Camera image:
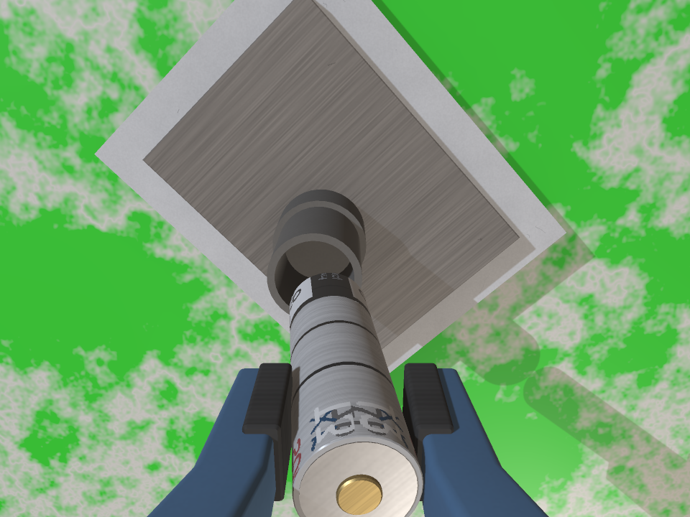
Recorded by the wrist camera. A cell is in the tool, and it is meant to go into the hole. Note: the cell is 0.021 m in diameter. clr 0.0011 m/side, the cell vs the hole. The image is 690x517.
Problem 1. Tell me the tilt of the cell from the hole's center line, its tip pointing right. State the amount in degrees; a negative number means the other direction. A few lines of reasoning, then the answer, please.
Tip at (327, 307)
50 mm back along its center line: (346, 416)
If it were straight, that would be at (319, 418)
The difference has a component of 26.7 px right
At about 5.22 px/mm, that's 26.7 / 5.22 = 5.1 mm
Its rear end leans asin(5.1 / 50) = 6° that way, so its tip points left
Final answer: -6
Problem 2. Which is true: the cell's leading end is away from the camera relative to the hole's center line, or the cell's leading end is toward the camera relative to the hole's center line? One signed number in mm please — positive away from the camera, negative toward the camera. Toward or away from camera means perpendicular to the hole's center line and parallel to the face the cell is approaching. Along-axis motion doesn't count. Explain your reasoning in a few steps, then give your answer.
Tip at (327, 307), hole at (314, 278)
Gap along the axis ≈ 11.5 mm
Pushed straight in, it lands at (329, 291)
Its miss has a component of 10.6 px away from the camera
Scale that way ≈ 3.16 px/mm
Offset = 10.6 / 3.16 = 3.4 mm
Final answer: 3.4
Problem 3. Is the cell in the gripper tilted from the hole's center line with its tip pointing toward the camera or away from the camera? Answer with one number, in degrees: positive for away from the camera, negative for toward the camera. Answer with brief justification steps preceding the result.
Tip at (327, 307)
50 mm back along its center line: (346, 416)
If it were straight, that would be at (319, 418)
The difference has a component of 4.0 px toward the camera
At about 4.4 px/mm, that's 4.0 / 4.4 = 0.9 mm
Its rear end leans asin(0.9 / 50) = 1° that way, so its tip points away from the camera
Final answer: 1
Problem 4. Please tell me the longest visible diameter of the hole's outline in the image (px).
80 px
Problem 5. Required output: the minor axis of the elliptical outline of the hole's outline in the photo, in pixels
73 px
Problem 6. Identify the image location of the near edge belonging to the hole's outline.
(318, 241)
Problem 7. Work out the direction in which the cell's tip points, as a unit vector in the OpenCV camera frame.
[-0.10, -0.34, 0.93]
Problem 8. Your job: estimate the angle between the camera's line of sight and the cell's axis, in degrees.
25°
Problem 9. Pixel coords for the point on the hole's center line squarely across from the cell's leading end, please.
(312, 294)
